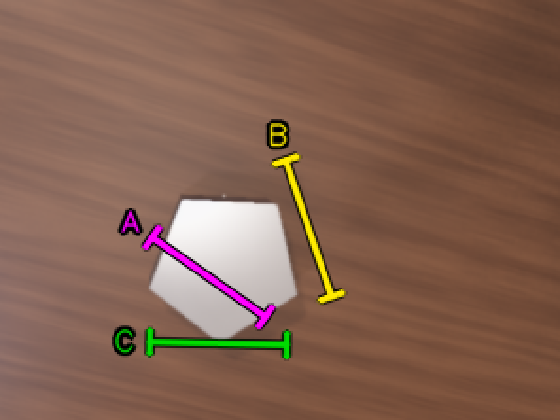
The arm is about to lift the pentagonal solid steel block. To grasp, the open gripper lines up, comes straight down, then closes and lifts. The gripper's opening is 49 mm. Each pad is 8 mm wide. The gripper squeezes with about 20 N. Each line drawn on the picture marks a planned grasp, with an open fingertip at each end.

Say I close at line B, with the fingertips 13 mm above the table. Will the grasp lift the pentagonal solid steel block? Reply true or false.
false
